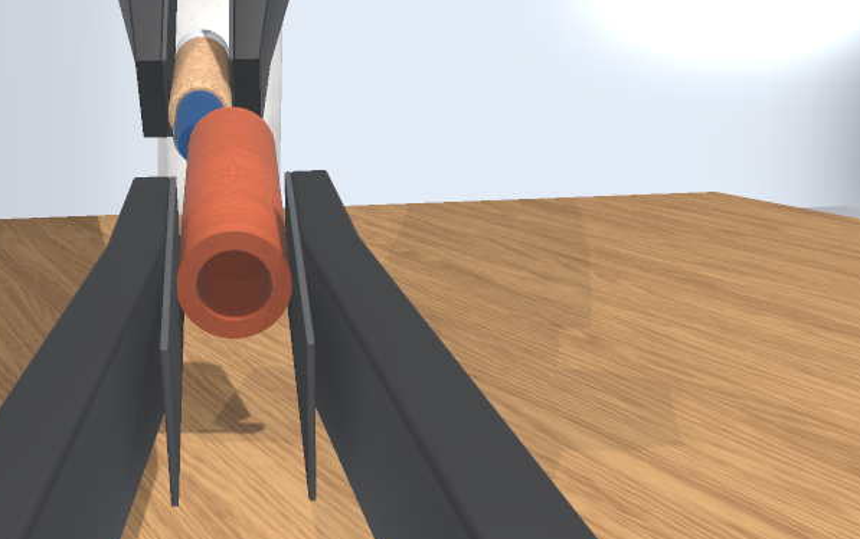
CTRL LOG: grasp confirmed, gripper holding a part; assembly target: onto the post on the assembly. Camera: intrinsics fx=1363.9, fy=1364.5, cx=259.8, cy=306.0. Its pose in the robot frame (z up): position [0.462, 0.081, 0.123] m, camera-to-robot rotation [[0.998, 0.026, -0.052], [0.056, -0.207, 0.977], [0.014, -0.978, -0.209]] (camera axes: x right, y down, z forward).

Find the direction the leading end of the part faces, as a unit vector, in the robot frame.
[-0.08, 0.98, 0.19]

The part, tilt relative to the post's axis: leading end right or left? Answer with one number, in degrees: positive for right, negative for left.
0

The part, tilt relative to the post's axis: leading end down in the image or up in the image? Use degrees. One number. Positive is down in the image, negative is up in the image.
-1

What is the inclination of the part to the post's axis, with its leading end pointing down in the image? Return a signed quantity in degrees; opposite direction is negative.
-1

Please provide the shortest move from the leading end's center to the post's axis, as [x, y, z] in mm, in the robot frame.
[-4.6, -0.4, 0.0]

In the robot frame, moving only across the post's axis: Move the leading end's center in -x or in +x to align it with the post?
-x

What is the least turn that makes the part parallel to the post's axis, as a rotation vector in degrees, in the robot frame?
[-1, 0, 0]
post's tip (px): (199, 144)
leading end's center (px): (231, 149)
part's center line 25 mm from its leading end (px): (232, 205)
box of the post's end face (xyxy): [178, 124, 220, 165]
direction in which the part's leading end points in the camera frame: [-0.02, -0.39, 0.92]

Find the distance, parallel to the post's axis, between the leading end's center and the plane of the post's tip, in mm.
Unclear when looking along the axis: roughly 0 to 9 mm. A look from the side would help.
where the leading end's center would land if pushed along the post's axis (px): (231, 144)
